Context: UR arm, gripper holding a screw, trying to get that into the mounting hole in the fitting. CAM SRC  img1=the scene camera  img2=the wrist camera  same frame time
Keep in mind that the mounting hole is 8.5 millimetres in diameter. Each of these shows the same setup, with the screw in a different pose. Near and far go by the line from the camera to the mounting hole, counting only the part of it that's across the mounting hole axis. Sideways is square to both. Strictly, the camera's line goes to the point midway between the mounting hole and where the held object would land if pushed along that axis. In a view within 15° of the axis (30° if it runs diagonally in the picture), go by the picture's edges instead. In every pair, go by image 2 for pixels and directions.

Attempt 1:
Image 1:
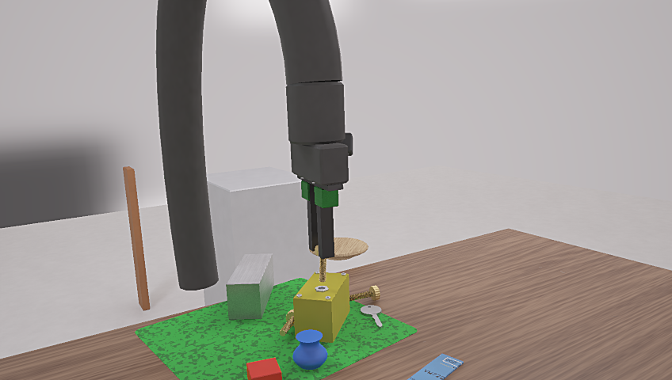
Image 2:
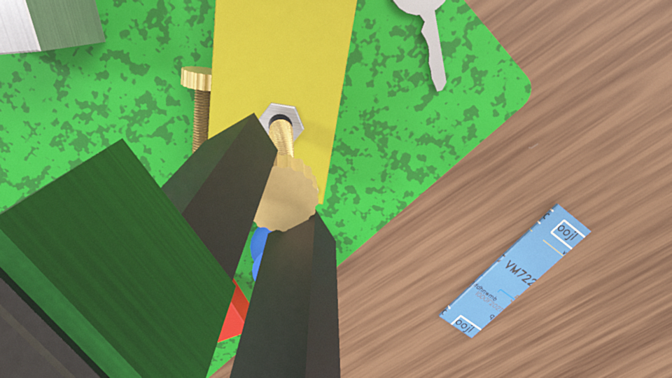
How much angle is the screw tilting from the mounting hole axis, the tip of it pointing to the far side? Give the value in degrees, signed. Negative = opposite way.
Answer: -6
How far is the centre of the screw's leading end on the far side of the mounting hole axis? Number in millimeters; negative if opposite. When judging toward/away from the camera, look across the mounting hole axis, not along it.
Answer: -1.2
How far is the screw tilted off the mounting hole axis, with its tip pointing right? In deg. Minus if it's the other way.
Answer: -8
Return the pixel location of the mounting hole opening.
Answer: [280, 125]
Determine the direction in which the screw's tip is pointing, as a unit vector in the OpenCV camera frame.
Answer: [-0.08, -0.51, 0.86]

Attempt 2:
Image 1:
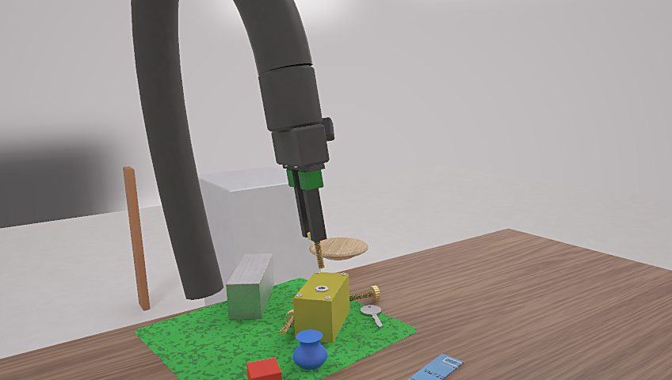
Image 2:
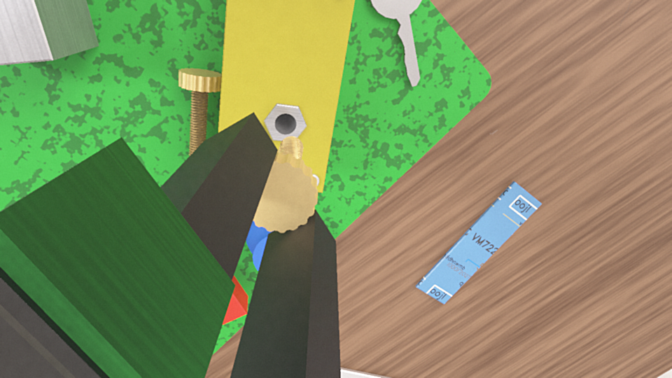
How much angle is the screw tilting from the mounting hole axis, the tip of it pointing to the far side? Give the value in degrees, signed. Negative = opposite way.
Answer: 3
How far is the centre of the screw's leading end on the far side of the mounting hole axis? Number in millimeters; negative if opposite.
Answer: 1.0
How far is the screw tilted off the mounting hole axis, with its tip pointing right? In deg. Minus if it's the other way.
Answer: 7
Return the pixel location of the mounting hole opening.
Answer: [285, 124]
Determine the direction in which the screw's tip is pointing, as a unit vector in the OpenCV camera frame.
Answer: [0.00, -0.37, 0.93]

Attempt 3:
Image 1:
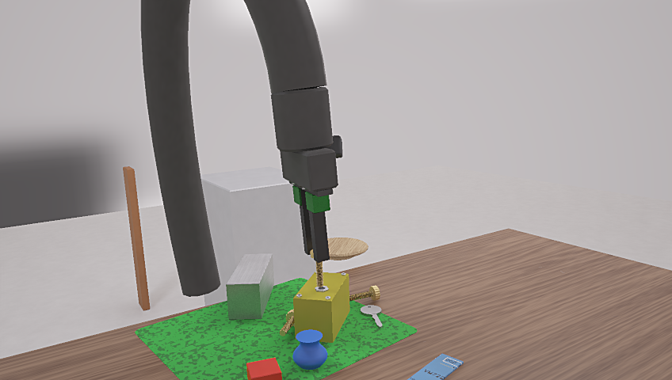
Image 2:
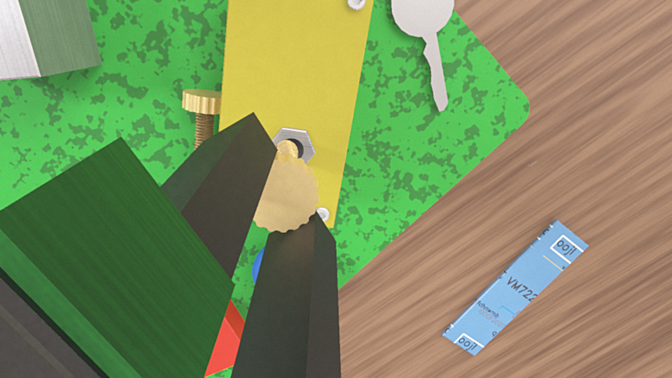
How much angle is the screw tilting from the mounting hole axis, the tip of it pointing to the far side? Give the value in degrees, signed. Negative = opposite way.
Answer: 0
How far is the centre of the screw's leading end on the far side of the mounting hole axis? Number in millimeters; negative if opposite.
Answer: -0.1
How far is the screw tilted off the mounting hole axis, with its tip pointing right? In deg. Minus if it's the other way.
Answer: 0
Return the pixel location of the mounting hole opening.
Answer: [291, 150]
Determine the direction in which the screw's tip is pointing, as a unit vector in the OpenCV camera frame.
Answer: [-0.05, -0.34, 0.94]

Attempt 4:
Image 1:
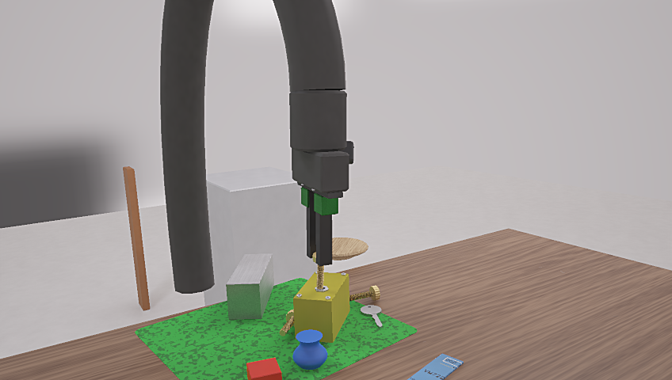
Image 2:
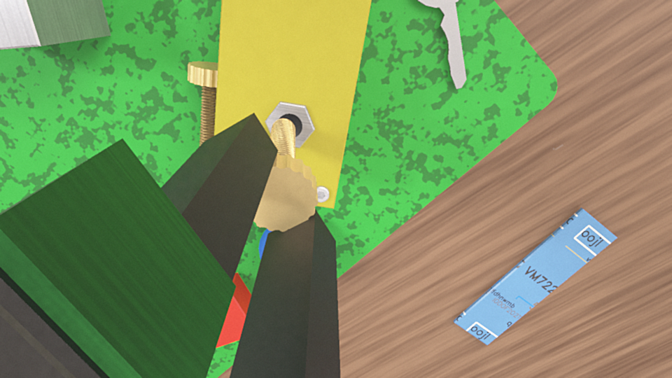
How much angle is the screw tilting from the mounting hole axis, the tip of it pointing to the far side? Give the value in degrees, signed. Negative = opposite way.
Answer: -5
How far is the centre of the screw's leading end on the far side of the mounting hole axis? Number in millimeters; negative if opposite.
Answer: 1.6
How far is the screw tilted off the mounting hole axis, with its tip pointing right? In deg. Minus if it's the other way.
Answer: -8
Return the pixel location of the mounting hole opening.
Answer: [289, 126]
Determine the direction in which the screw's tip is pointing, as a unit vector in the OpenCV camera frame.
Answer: [-0.06, -0.52, 0.85]
